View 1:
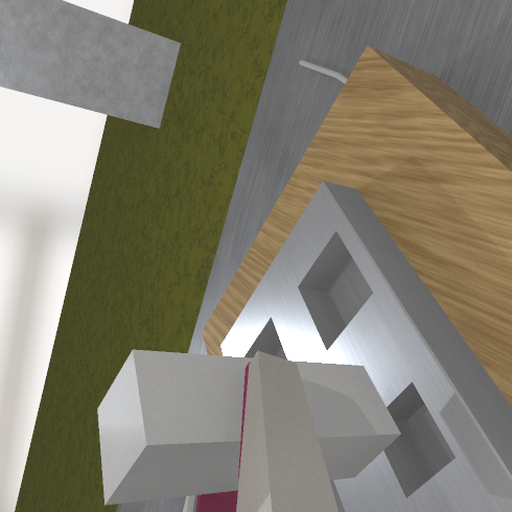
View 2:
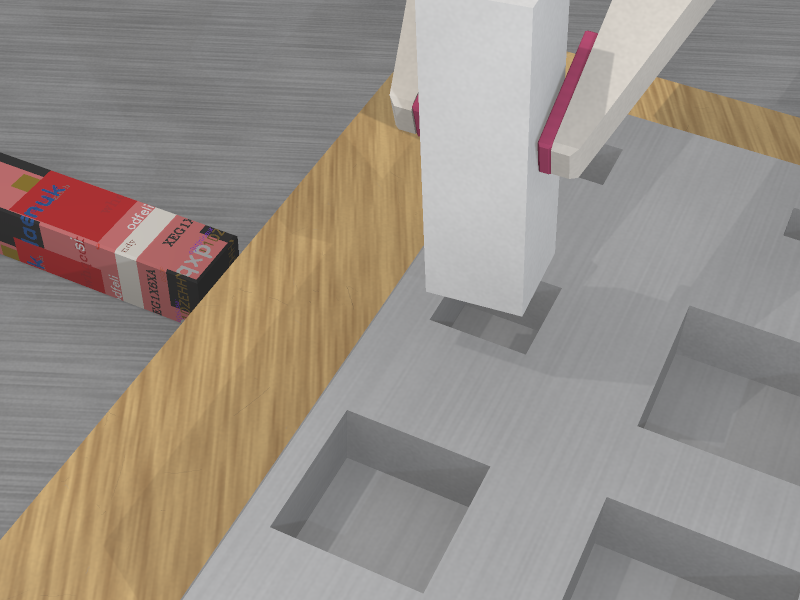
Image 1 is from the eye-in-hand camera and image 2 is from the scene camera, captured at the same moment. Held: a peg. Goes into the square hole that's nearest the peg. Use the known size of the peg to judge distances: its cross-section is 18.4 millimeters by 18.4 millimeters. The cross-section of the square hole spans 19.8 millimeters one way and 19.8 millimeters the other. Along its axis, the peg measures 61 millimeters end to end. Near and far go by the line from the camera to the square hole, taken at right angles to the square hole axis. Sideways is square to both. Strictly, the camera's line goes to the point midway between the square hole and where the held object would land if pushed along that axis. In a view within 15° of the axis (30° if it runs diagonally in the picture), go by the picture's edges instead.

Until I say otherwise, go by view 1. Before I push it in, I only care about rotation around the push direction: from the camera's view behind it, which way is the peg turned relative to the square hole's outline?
Counterclockwise

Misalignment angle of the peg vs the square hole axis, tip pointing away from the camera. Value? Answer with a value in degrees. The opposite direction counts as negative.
5

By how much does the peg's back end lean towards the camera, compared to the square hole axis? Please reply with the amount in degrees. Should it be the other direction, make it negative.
5

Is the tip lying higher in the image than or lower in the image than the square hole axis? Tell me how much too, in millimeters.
Higher, 5.1 mm

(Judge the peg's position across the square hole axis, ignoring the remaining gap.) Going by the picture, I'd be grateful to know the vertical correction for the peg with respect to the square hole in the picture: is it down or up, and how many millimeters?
Down, 5.1 mm

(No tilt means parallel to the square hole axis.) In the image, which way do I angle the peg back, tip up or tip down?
Tip up

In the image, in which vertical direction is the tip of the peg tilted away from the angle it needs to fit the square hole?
Down

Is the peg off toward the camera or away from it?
away
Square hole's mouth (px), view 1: [409, 438]
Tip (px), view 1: [359, 420]
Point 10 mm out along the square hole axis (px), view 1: [380, 441]
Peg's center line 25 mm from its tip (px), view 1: [278, 421]
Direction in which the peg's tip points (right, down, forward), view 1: [0.80, 0.23, 0.56]
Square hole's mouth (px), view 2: [496, 303]
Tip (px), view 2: [491, 272]
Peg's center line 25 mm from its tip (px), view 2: [492, 161]
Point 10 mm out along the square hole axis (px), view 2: [501, 266]
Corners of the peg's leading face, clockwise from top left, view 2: [462, 230], [555, 253], [522, 316], [425, 291]
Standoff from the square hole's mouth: 13.5 mm
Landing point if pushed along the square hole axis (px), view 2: [485, 322]
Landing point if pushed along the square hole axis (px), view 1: [398, 417]

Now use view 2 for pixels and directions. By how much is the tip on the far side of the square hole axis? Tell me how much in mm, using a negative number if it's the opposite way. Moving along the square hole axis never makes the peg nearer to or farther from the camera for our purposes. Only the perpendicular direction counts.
-5.4

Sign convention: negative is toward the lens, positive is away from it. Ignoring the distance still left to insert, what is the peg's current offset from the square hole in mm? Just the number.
-5.4
